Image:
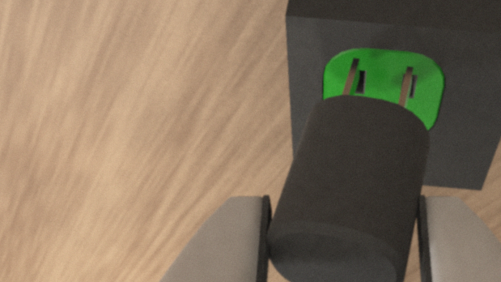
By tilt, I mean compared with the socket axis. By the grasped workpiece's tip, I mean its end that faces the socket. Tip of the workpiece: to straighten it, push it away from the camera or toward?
Toward

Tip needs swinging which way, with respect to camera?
Toward the camera.

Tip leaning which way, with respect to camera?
Away from the camera.

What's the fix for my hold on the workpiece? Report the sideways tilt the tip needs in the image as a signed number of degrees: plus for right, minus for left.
-8°

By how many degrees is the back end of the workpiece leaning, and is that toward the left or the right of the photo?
8°, toward the left.

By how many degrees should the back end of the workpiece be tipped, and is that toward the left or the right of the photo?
8°, toward the right.

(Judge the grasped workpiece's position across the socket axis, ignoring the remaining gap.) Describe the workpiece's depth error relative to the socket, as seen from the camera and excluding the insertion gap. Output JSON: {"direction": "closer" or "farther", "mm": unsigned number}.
{"direction": "closer", "mm": 8.8}

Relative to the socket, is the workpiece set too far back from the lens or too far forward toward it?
Too far forward toward the lens, 8.8 mm.
